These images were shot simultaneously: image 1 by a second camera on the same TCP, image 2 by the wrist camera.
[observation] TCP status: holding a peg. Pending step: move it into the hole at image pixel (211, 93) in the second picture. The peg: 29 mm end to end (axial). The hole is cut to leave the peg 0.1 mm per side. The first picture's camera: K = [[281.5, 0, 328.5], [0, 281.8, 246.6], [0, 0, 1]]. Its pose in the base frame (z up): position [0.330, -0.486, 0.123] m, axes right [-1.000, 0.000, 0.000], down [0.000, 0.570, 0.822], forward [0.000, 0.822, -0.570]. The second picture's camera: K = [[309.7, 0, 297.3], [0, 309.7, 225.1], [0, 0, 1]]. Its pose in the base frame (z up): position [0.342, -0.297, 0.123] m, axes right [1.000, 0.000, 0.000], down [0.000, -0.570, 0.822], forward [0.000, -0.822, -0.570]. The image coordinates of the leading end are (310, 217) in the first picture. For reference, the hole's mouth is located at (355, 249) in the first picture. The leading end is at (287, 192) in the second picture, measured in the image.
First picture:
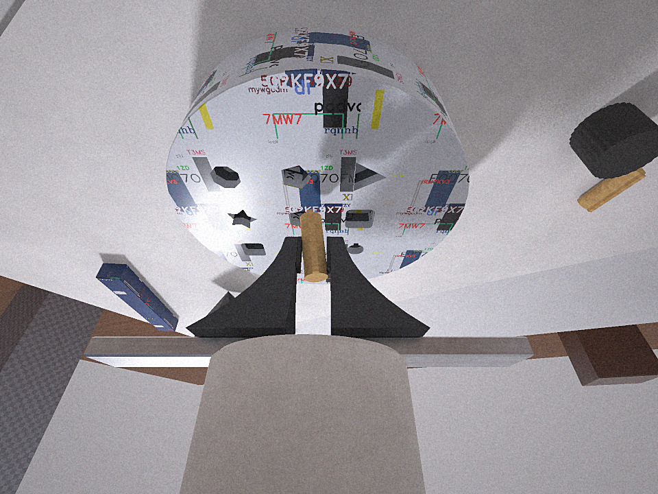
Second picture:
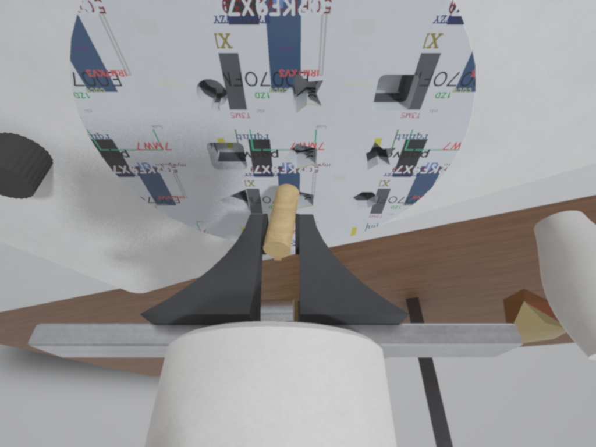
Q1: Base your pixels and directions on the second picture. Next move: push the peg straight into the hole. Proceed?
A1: No. Tilt the peg's tail end 7 degrees to the right and 5 degrees further from the camera, pivoting on its leading end. Shift the peg 30.2 mm to the left and 32.3 mm nearer to the camera. Then push it straight in.
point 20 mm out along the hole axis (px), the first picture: (357, 281)
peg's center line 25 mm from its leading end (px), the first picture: (315, 269)
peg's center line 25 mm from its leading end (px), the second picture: (278, 241)
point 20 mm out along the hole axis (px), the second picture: (200, 135)
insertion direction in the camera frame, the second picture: [0.00, -0.82, 0.57]
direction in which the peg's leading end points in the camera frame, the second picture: [0.11, -0.75, 0.65]
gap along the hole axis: 8.6 mm
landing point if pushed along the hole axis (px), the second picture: (288, 177)
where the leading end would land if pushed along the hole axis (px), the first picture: (311, 203)

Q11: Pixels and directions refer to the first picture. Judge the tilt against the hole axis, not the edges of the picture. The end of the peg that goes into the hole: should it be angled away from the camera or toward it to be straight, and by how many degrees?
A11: Away from the camera, 6°

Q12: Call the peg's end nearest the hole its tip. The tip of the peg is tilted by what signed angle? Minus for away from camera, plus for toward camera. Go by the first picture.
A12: +6°

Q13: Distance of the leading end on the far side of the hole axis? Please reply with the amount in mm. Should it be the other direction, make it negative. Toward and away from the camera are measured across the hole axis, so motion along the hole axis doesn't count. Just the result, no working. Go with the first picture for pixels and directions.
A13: -38.4

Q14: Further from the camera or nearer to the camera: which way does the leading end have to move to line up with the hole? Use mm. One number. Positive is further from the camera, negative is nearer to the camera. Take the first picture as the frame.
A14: 38.4
